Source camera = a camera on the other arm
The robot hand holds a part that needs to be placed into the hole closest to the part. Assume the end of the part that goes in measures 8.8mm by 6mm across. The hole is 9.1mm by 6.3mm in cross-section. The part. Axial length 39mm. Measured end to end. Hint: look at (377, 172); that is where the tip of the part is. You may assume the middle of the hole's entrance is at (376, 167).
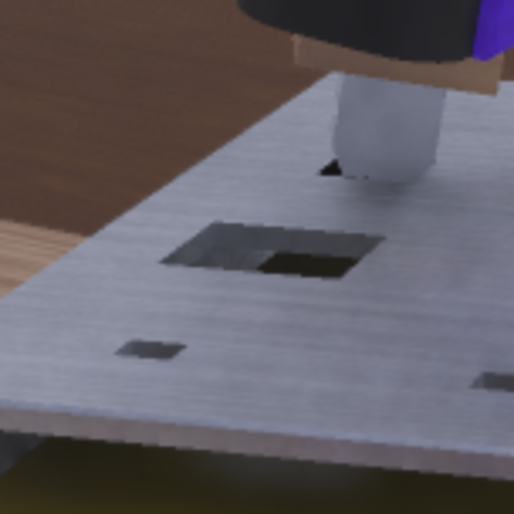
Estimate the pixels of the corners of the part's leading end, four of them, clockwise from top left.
(341, 159), (411, 169), (414, 184), (342, 174)

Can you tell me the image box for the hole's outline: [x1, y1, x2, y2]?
[314, 153, 436, 182]

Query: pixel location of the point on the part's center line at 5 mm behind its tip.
(386, 118)

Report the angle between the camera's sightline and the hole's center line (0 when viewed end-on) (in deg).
72

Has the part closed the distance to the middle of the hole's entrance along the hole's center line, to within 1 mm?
yes

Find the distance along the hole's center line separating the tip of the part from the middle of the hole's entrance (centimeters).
0.08

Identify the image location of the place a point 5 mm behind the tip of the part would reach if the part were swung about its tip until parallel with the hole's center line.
(374, 117)

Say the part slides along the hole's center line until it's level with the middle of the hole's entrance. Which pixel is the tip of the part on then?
(377, 180)

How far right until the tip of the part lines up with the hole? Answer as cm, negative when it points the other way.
-0.01

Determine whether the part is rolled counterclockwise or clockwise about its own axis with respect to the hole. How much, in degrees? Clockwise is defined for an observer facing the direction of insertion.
24 degrees counterclockwise

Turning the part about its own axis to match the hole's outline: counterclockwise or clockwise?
clockwise

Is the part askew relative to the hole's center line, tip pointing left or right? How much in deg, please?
12 degrees left

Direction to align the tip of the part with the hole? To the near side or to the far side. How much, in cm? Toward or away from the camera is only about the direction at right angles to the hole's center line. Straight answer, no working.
0.38 cm to the far side
